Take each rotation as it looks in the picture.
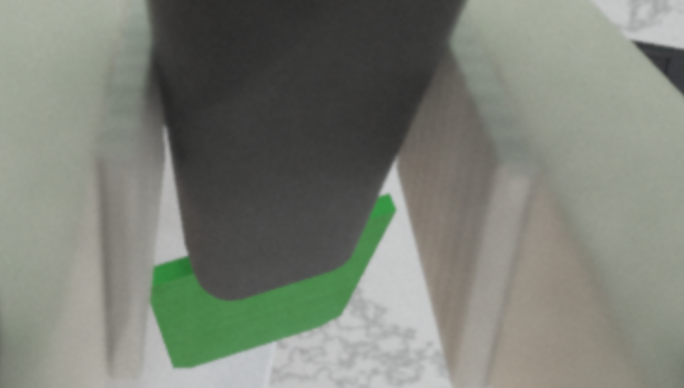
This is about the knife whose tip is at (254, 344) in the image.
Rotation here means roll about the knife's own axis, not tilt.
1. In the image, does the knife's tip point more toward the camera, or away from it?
away

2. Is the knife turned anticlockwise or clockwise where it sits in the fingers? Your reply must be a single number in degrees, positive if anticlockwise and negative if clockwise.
19.3
